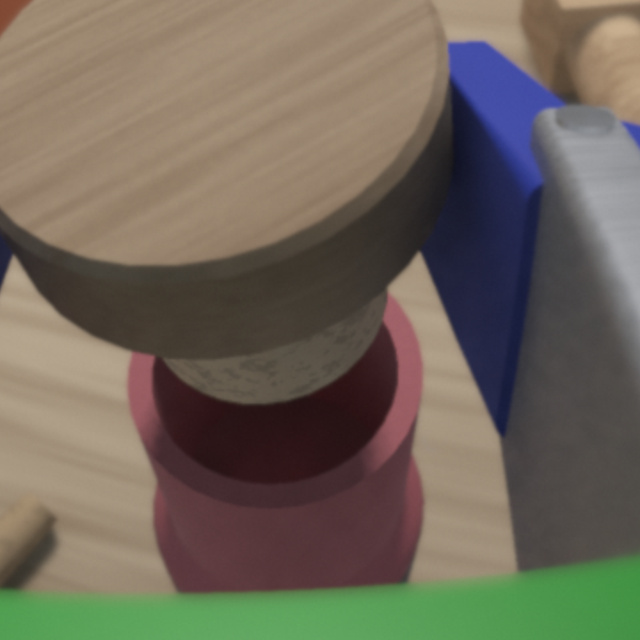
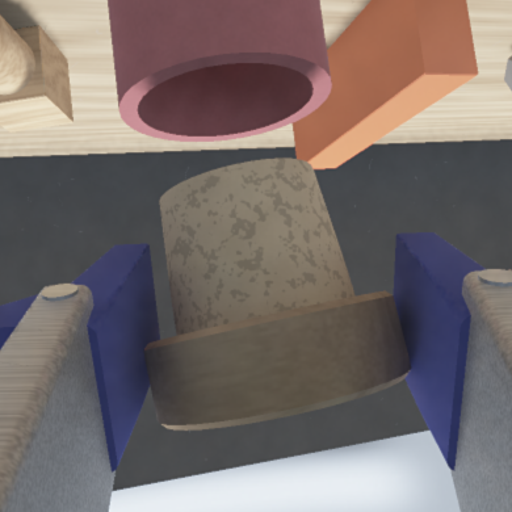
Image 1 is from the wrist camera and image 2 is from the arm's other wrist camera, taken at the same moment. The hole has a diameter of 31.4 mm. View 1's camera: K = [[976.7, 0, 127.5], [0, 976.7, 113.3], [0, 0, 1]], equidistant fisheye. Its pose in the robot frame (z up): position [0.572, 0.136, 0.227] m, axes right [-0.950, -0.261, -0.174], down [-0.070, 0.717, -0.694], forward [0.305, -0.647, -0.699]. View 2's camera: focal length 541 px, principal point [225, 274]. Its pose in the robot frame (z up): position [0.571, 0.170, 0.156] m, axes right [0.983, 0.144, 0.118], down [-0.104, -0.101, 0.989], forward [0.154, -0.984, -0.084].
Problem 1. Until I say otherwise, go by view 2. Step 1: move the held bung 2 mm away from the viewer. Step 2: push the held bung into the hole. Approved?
Not yet. That move goes the wrong way. Swing the held bung's back end 6 degrees to the left, pivoting on its leading end. Shift the held bung 2 mm toward the viewer. Then push it straight in.

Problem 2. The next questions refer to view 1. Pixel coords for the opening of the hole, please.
[274, 370]

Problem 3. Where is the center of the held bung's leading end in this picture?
[266, 293]

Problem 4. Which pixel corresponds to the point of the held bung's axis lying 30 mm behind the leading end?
[212, 121]

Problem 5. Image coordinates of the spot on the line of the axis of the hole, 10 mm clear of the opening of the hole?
[269, 329]

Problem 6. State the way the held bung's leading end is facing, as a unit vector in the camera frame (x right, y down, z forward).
[0.27, 0.66, 0.70]

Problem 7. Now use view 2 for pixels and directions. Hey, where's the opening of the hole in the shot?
[225, 105]

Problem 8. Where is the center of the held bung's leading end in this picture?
[236, 188]

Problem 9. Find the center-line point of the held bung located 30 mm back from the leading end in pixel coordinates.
[273, 352]

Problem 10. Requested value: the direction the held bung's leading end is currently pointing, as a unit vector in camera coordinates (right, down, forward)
[-0.21, -0.97, 0.11]

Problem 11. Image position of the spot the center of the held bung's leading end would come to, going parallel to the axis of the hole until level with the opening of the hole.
[226, 109]

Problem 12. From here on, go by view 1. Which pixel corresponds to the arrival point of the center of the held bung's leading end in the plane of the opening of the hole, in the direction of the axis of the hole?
[273, 357]
